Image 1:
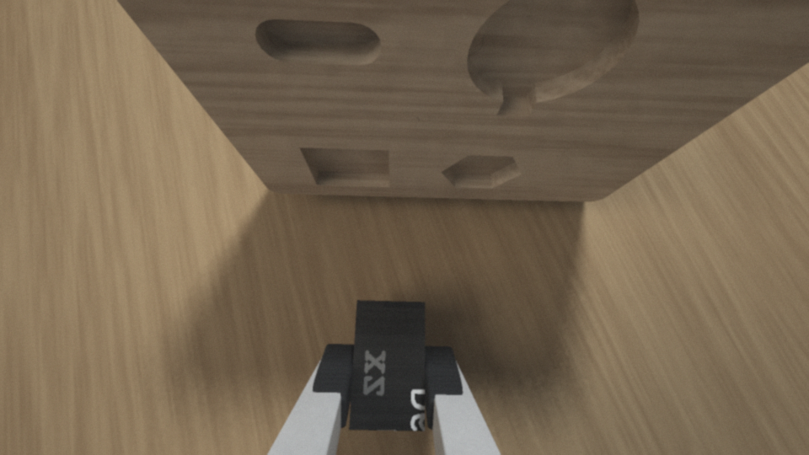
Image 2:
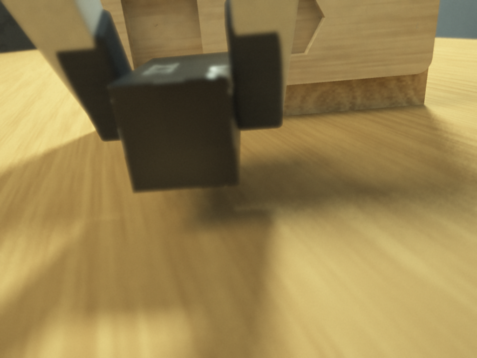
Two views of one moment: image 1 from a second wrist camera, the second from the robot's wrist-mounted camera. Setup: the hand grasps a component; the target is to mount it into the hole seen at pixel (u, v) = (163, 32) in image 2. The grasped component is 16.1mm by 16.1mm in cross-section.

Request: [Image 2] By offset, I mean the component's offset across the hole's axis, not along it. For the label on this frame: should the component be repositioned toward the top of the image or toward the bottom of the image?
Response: Top
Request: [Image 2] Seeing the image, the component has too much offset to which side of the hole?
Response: The right
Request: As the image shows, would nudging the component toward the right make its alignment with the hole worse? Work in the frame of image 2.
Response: Yes
